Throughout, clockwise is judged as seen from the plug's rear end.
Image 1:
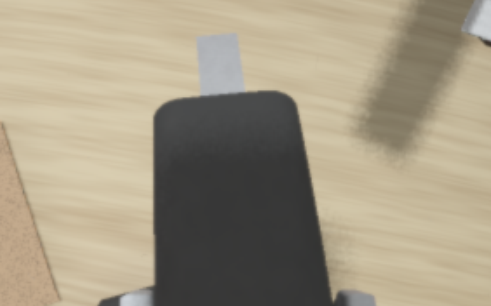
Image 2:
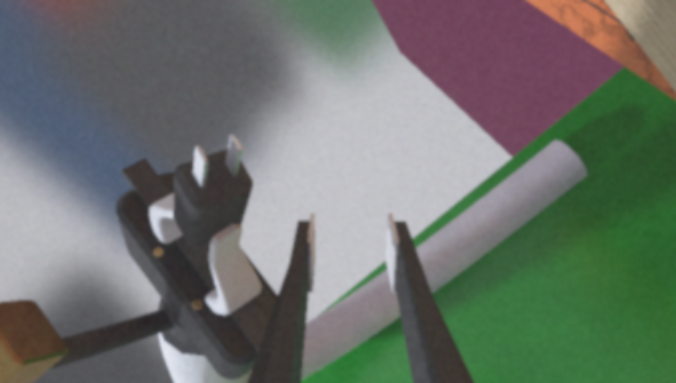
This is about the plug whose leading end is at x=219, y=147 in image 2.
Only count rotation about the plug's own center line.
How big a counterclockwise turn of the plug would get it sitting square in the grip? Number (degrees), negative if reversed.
-8

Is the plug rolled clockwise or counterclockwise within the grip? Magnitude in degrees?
8 deg counterclockwise

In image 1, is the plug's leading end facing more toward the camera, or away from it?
Away
